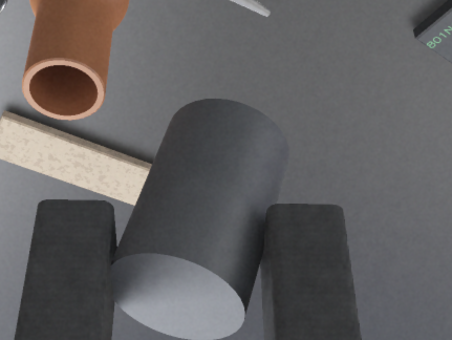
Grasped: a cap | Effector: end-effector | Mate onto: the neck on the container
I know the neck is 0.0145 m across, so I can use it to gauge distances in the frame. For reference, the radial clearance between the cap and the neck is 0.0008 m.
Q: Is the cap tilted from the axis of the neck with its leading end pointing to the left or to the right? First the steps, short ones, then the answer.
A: Leading end at (228, 144)
30 mm back along its center line: (177, 289)
If it were straight, that would be at (231, 294)
The difference has a component of 53.5 px to the left
At about 6.93 px/mm, that's 53.5 / 6.93 = 7.7 mm
Its back end leans asin(7.7 / 30) = 15° that way, so its leading end points to the right
Final answer: right

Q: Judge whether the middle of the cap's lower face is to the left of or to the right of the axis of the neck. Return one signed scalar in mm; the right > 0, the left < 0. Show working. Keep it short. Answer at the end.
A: Leading end at (228, 144), neck at (63, 91)
Gap along the axis ≈ 10.2 mm
Pushed straight on, it lands at (227, 102)
Its miss has a component of 164.1 px to the right
Scale that way ≈ 5.77 px/mm
Offset = 164.1 / 5.77 = 28.4 mm
Final answer: 28.4

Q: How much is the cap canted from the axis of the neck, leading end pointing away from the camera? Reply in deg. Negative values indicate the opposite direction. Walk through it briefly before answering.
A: If it were straight, the cap would be seen about 46° from end-on
It's seen about 48° from end-on
Its back end leans 48 - 46 = 2° further from the camera, so its leading end points nearer to the camera
Final answer: -2

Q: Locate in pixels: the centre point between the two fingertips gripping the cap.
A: (189, 234)

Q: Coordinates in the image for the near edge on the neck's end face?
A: (62, 59)

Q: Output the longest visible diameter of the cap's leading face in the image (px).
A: 125 px

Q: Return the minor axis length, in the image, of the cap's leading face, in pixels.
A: 84 px

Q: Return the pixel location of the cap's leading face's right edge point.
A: (288, 160)

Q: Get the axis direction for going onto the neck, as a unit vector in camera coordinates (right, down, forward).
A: [0.02, -0.75, 0.66]

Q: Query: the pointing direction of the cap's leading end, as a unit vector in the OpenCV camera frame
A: [0.28, -0.73, 0.62]

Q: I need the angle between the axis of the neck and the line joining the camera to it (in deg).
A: 43°

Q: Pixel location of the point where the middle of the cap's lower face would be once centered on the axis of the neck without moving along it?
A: (56, 132)

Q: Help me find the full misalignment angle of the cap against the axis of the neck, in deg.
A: 15°
